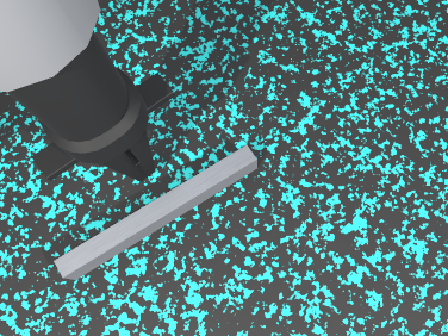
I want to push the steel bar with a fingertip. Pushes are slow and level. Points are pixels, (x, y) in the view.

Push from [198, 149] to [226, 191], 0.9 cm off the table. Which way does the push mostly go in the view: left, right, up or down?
down

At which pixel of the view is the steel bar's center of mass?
[162, 211]

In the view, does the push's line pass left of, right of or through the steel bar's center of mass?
Right of it

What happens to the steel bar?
It slides, and turns clockwise by about 20° (seen from above).
